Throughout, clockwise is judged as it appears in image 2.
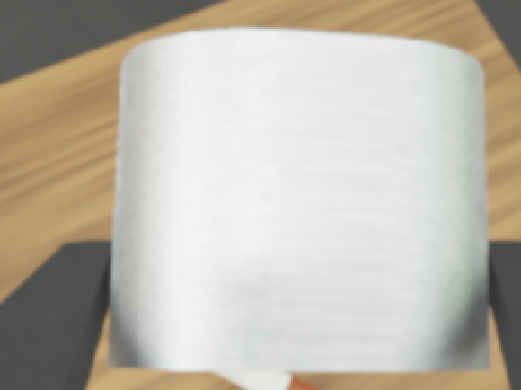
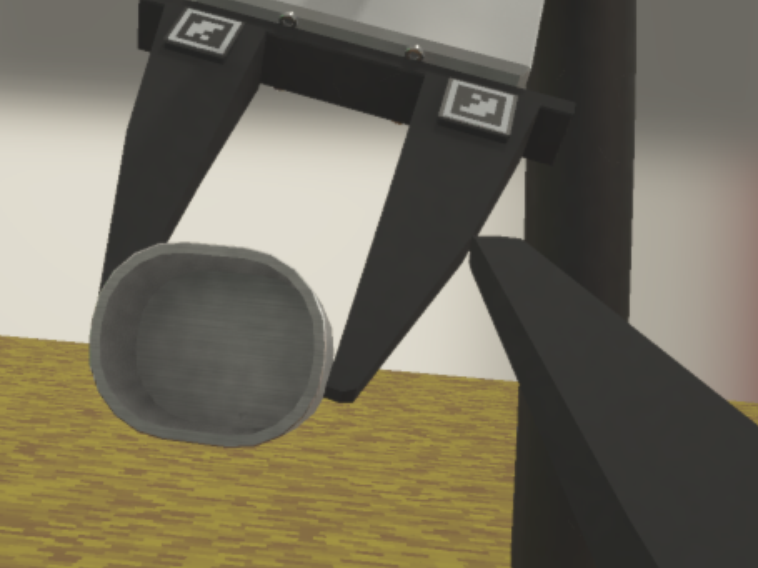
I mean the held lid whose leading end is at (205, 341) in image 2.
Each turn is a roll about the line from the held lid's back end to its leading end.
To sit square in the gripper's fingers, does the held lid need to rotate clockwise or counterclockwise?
clockwise
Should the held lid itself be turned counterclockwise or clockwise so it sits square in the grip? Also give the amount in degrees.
13 degrees clockwise
